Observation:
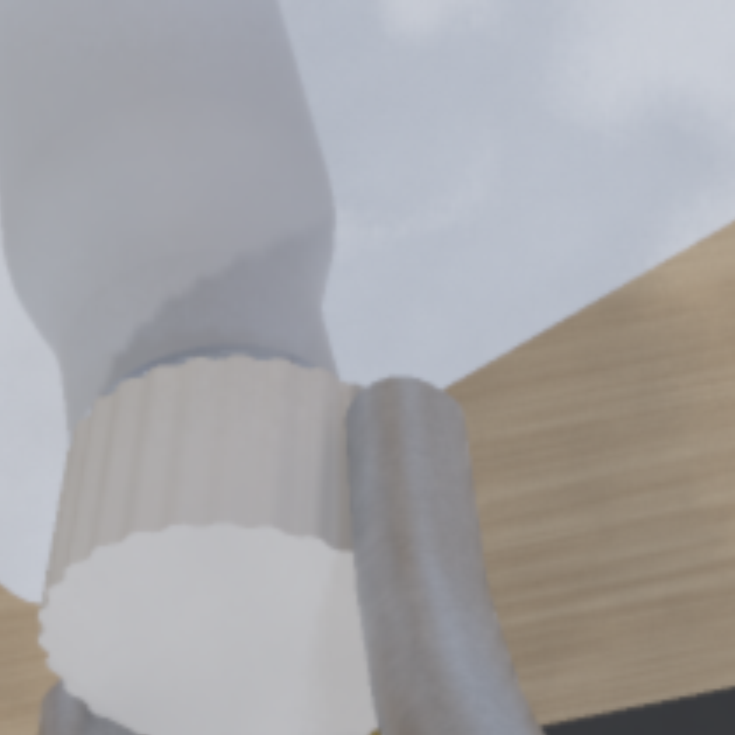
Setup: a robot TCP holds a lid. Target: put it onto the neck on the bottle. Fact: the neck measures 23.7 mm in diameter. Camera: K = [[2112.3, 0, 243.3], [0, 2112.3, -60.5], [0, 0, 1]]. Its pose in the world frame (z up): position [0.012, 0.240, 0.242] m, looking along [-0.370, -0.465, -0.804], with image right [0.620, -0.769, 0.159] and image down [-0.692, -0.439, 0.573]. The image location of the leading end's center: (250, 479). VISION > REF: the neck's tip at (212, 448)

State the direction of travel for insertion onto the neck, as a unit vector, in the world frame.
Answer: [0.00, 0.00, -1.00]

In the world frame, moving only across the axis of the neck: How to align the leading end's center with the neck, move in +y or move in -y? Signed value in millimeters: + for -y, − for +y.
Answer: 6.6

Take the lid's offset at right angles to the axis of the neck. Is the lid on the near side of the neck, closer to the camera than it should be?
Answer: Yes

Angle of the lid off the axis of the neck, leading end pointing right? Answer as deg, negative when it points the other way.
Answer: 13.6

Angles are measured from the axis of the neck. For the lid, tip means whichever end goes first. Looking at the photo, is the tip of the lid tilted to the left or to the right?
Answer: To the right.

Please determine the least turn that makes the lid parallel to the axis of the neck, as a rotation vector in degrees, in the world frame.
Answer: [9, 10, 0]

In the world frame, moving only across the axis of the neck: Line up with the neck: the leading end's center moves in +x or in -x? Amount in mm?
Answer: -x, 9.7 mm

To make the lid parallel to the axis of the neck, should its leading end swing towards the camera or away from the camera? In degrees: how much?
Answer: away, 0.4°

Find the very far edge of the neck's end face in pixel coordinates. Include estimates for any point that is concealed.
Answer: (229, 533)

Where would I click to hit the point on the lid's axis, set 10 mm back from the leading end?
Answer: (240, 592)

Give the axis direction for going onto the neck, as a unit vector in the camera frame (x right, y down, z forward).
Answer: [-0.16, -0.57, 0.80]

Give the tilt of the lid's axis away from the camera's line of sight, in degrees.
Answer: 52.1°

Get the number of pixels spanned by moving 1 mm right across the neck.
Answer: 11.9

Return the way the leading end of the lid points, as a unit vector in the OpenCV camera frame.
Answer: [0.07, -0.61, 0.79]

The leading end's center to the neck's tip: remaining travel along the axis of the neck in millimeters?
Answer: 13.6 mm

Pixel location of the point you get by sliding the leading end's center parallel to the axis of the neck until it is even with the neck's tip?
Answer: (223, 349)

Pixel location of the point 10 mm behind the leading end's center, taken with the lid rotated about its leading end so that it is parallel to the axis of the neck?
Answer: (272, 588)

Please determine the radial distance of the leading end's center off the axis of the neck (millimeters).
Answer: 11.7 mm
